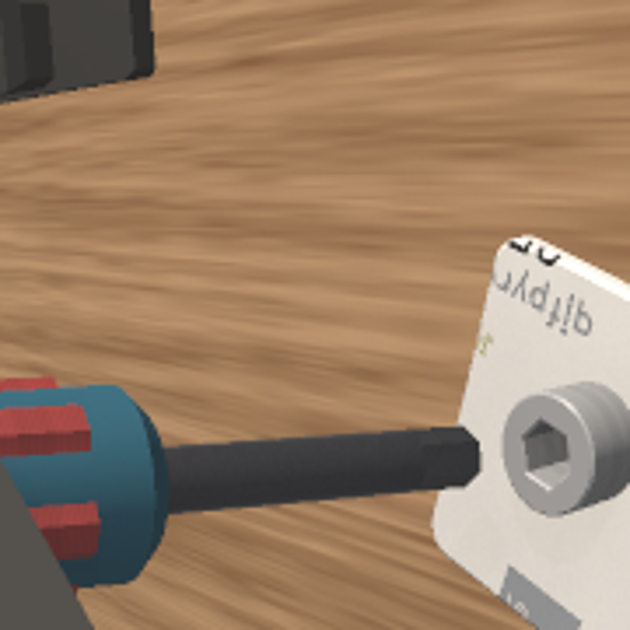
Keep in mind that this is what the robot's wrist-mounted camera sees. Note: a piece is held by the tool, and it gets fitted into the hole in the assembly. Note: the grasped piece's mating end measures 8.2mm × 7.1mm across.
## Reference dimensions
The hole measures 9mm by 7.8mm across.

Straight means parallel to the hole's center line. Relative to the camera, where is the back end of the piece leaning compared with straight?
Away from the camera

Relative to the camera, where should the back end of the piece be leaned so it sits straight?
Toward the camera

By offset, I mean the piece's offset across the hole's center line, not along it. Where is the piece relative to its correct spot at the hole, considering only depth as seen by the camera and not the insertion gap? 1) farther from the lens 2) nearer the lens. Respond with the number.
1

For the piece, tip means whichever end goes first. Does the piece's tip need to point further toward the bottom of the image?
No

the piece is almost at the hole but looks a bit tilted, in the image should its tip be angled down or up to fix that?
its tip should be angled up.

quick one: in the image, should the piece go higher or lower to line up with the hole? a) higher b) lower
b
